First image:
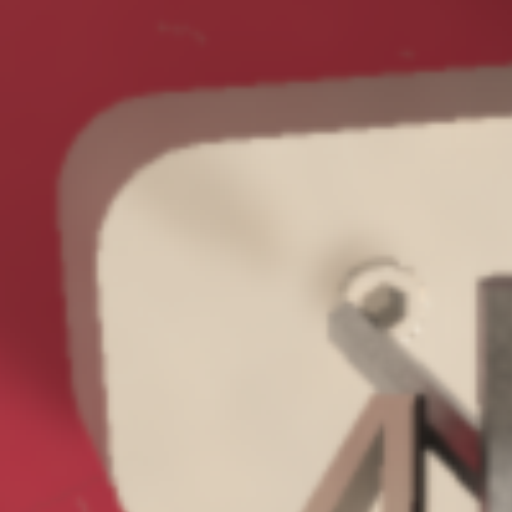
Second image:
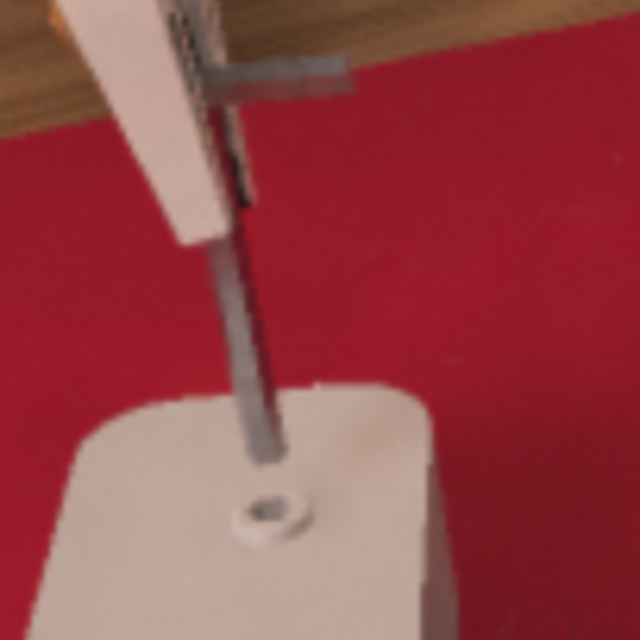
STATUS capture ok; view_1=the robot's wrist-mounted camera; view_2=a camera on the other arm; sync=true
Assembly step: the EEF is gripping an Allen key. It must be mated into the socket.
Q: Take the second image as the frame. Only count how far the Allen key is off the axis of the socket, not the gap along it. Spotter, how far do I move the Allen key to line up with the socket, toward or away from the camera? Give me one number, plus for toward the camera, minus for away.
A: +5 mm

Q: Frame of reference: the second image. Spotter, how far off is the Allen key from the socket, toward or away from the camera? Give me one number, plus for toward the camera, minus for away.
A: -5 mm

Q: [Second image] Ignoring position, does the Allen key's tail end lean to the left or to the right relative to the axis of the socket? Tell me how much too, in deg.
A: 0.0 deg

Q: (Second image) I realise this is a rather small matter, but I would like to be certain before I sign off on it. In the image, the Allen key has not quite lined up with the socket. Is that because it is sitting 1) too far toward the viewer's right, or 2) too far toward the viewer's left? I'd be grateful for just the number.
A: 1

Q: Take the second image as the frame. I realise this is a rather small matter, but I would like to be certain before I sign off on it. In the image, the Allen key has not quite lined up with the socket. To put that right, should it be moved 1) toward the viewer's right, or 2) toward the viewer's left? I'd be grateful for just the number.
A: 2
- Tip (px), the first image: (346, 323)
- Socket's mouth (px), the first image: (384, 307)
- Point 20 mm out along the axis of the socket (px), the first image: (441, 361)
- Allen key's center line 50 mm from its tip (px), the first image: (507, 489)
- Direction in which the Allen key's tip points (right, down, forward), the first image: [-0.28, -0.28, 0.92]
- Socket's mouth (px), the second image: (270, 509)
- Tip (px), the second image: (268, 456)
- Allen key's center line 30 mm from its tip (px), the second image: (225, 246)
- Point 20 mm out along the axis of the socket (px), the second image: (242, 373)
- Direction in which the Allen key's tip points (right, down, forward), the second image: [0.06, 0.84, 0.55]
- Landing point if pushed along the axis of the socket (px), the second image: (273, 484)
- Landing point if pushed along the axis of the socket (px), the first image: (336, 312)
